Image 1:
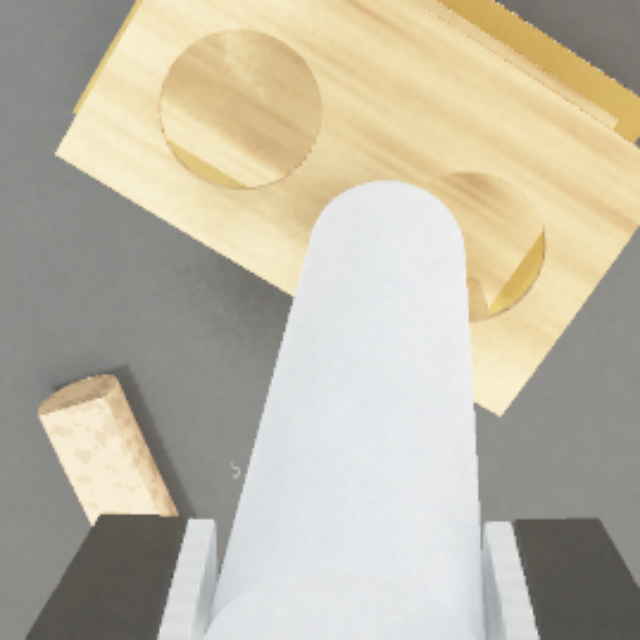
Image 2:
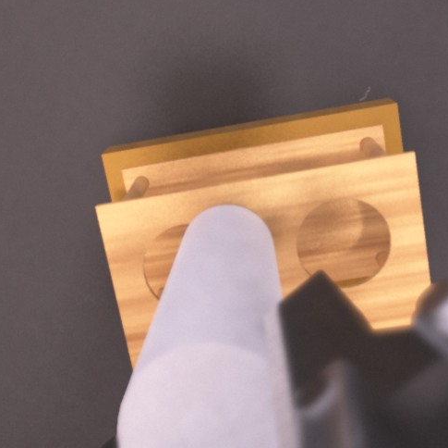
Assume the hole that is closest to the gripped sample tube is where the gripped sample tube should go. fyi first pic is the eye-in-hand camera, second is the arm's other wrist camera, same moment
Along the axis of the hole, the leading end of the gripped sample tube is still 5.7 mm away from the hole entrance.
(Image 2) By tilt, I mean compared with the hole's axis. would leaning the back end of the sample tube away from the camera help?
yes
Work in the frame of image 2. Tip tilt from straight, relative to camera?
5.4° away from the camera.
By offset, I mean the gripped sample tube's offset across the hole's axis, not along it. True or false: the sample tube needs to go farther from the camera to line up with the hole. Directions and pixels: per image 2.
True
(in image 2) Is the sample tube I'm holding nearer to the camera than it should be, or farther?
It's nearer than it should be.
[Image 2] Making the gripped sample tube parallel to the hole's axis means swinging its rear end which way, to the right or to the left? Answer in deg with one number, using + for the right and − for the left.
1.0
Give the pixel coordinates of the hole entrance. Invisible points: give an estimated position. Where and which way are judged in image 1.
(466, 248)
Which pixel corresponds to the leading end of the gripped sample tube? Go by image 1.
(386, 252)
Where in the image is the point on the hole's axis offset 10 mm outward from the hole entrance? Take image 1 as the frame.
(472, 269)
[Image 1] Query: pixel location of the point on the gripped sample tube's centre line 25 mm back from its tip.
(379, 322)
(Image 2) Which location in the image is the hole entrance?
(190, 268)
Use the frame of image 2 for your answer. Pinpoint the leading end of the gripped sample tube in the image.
(227, 249)
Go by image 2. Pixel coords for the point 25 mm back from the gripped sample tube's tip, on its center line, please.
(225, 276)
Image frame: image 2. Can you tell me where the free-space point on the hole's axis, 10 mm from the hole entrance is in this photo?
(187, 283)
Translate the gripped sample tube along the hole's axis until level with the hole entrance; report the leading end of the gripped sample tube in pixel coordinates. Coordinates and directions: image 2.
(228, 242)
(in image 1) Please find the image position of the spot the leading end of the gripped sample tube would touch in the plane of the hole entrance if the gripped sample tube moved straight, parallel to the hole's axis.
(386, 241)
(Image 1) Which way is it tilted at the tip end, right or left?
right
